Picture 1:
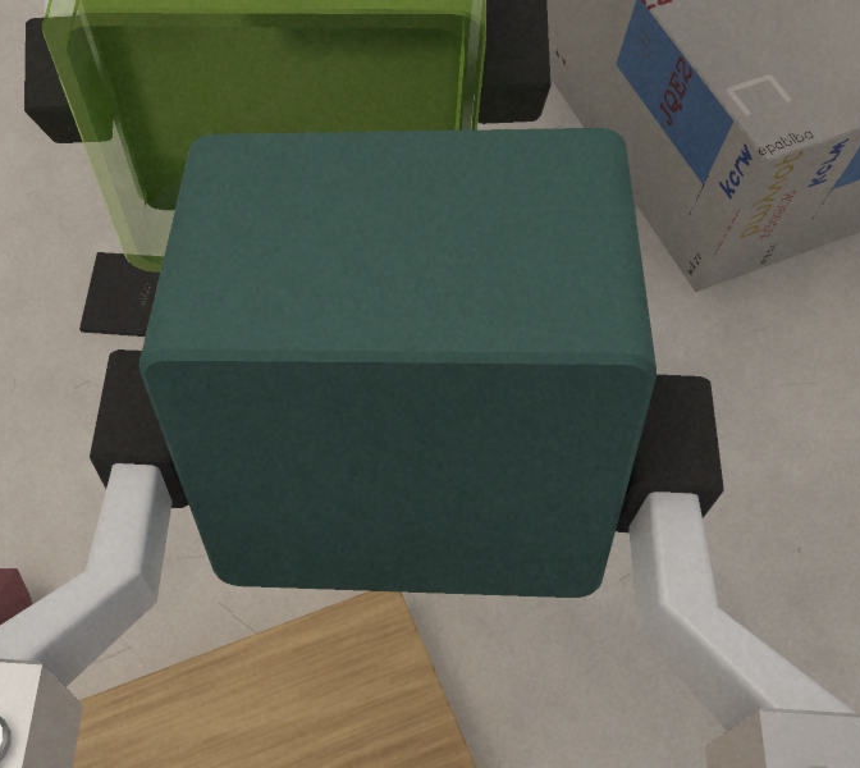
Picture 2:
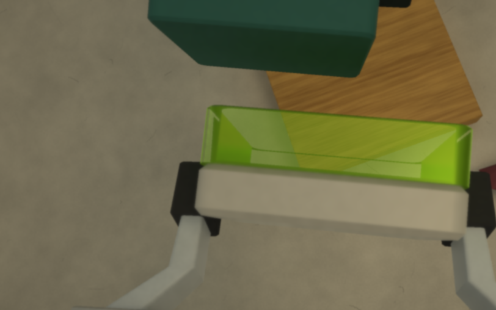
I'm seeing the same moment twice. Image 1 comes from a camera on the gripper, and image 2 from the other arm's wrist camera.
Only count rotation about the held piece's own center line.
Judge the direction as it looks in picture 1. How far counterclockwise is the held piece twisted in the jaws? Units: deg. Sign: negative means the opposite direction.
4
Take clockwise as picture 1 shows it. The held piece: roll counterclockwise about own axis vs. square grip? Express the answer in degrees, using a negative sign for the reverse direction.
4
